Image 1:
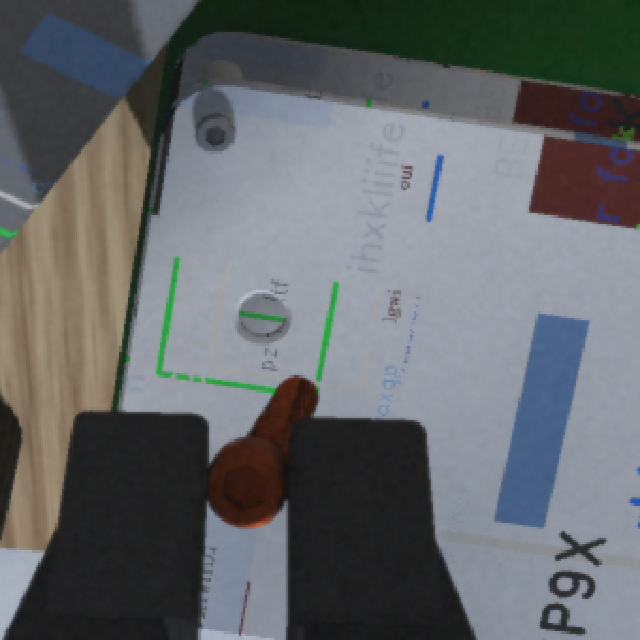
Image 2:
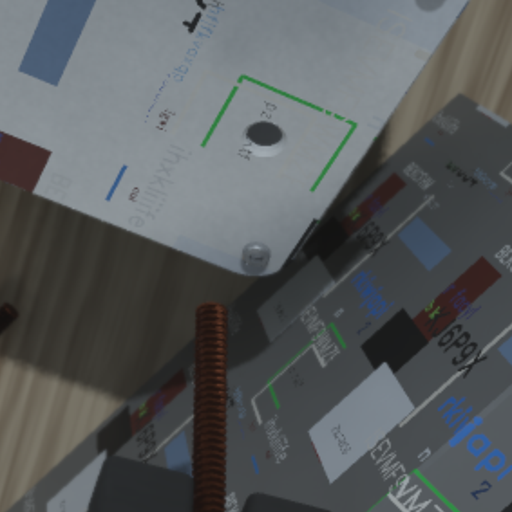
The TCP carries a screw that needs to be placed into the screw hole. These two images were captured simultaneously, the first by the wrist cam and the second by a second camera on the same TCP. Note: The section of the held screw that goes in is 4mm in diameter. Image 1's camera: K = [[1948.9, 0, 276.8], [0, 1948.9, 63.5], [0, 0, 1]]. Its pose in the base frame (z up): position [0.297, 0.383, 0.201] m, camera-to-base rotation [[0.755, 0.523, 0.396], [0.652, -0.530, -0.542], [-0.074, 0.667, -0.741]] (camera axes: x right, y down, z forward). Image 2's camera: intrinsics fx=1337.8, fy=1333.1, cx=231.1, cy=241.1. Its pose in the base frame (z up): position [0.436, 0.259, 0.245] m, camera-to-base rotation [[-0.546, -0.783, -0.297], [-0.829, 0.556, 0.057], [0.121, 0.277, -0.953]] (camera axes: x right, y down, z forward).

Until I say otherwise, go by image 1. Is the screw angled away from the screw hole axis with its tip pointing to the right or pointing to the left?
right
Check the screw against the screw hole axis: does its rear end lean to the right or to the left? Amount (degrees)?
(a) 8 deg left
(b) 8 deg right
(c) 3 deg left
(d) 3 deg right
a
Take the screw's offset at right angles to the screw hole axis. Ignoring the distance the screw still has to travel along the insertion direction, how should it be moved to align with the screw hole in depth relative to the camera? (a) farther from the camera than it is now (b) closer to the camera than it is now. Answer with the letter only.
a
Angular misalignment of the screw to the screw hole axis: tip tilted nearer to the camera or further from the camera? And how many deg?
12 deg further
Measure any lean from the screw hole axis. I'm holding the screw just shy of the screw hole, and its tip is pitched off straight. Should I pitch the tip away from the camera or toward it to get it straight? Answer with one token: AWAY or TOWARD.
TOWARD
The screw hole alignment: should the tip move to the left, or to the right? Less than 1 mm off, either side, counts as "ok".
left
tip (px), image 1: (297, 396)
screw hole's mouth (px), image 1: (262, 317)
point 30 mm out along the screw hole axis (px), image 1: (260, 445)
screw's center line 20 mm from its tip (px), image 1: (266, 450)
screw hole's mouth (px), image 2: (264, 139)
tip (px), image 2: (211, 309)
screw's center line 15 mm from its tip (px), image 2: (209, 420)
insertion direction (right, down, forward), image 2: [0.08, -0.66, 0.75]
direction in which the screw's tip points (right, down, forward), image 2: [0.00, -0.82, 0.57]
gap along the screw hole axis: 0.0300 m
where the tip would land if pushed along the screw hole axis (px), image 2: (231, 158)
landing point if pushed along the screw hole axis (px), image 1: (294, 275)
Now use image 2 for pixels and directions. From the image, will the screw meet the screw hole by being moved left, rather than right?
No
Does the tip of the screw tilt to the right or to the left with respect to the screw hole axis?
left
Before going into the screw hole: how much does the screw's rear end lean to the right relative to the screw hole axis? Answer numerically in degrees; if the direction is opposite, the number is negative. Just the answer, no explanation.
5
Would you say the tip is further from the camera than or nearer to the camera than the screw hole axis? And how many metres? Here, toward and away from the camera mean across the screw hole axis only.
0.0040 m further
